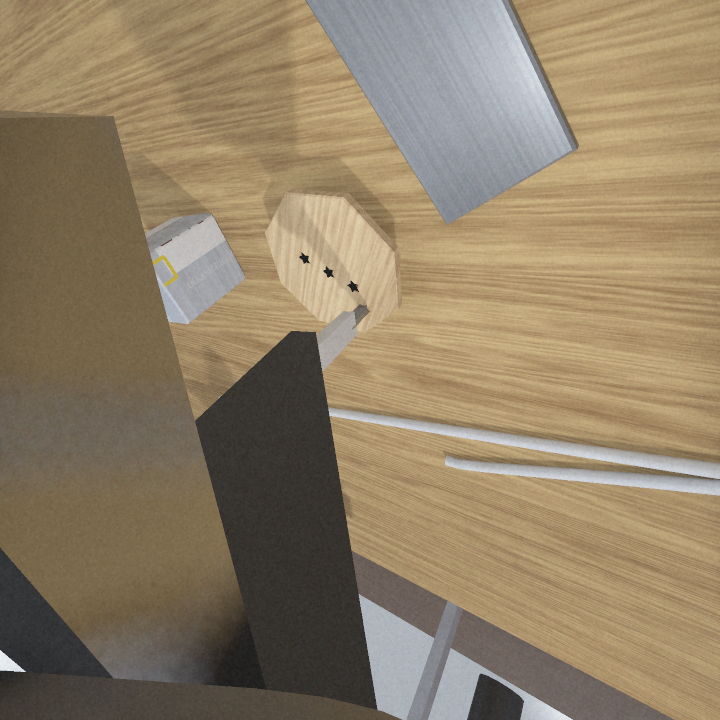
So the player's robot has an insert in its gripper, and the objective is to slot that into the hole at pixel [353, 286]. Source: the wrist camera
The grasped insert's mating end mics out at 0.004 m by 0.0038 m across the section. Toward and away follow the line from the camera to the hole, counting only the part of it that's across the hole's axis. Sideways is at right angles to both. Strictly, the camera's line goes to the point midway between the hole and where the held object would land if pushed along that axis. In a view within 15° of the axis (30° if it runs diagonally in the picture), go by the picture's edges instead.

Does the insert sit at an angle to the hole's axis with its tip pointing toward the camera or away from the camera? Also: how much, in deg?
Away, 15°
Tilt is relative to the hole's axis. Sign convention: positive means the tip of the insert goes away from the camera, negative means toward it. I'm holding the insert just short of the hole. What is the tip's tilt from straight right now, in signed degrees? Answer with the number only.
15
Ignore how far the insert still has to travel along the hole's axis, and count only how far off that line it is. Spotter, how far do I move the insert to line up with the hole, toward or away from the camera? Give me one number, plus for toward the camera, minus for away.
+3.5 mm
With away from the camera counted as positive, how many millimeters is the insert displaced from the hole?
3.5 mm
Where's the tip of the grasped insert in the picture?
(364, 309)
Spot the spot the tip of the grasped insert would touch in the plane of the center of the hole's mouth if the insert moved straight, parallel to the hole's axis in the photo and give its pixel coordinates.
(365, 307)
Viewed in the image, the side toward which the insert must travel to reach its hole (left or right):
Left
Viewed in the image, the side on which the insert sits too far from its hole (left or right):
Right
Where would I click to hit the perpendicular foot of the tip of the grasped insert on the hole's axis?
(352, 288)
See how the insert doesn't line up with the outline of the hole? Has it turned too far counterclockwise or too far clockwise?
counterclockwise
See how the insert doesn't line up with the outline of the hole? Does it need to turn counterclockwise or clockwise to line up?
clockwise
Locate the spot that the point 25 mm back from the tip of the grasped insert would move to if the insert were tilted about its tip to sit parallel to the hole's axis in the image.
(321, 360)
